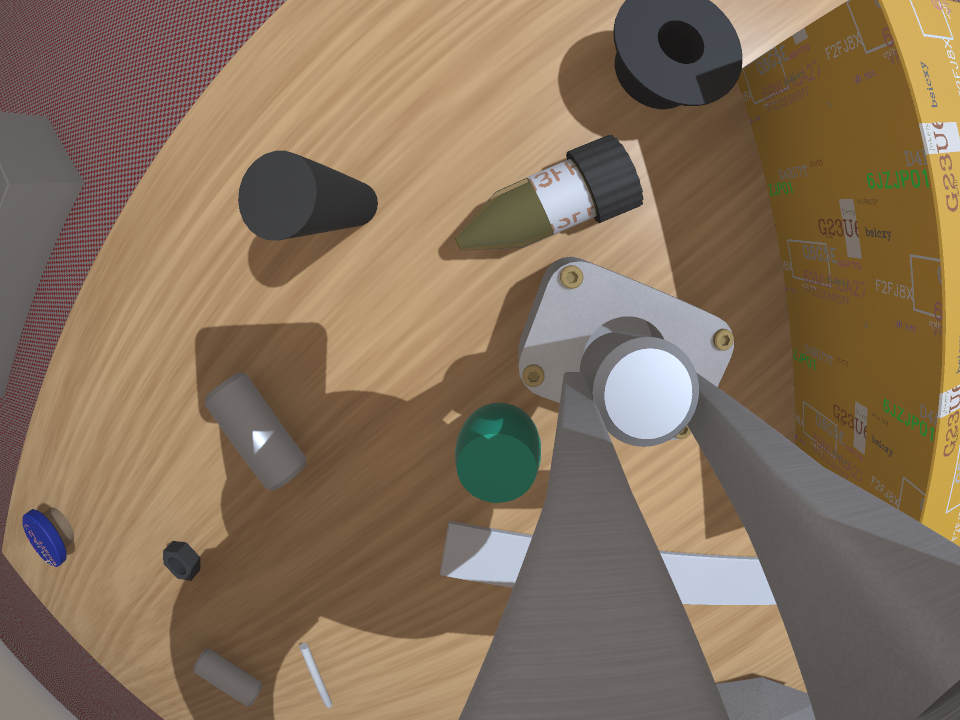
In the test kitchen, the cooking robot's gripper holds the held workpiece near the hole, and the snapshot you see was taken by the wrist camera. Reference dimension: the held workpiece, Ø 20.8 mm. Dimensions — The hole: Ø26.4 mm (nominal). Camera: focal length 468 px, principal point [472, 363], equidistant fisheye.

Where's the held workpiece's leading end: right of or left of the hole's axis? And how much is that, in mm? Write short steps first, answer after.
Tip at [616, 369], hole at [626, 360]
Gap along the axis ≈ 8.8 mm
Pushed straight in, it lands at [610, 360]
Its miss has a component of 15.6 px left
Scale that way ≈ 3.27 px/mm
Offset = 15.6 / 3.27 = 4.8 mm
Final answer: Left, 4.8 mm
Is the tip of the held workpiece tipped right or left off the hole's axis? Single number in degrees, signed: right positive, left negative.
4
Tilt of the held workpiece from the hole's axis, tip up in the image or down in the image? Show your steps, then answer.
Tip at [616, 369]
30 mm back along its center line: [635, 383]
If it were straight, that would be at [642, 409]
The difference has a component of 25.1 px up in the image
At about 4.41 px/mm, that's 25.1 / 4.41 = 5.7 mm
Its rear end leans asin(5.7 / 30) = 11° that way, so its tip points down in the image
Final answer: Down
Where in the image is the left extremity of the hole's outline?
[582, 359]
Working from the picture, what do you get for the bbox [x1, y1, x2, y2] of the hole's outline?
[582, 316, 668, 402]
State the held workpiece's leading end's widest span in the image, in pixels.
61 px
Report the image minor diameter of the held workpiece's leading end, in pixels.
59 px
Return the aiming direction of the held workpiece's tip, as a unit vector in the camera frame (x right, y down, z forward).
[0.17, -0.09, 0.98]
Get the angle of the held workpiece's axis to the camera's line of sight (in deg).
10°
